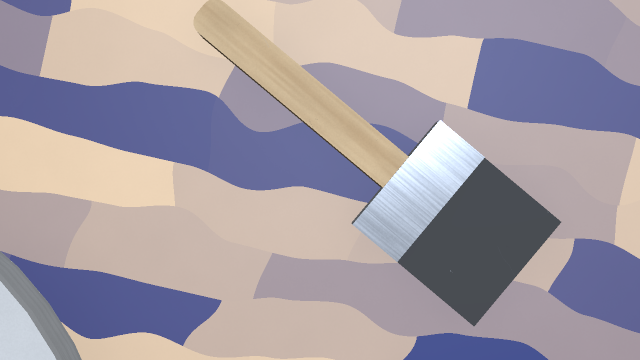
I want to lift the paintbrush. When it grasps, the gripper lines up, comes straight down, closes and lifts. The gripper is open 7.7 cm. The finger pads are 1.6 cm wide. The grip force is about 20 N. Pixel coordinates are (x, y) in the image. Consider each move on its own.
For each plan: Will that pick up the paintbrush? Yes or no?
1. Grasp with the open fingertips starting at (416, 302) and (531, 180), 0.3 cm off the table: Yes
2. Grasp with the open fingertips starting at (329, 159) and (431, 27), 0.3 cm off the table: Yes
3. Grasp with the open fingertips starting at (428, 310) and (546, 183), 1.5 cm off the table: No
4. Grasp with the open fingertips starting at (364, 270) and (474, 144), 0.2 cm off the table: Yes
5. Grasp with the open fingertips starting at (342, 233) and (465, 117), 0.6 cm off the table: Yes
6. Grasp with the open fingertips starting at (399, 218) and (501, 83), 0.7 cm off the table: No
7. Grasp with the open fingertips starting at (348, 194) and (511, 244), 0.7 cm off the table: No
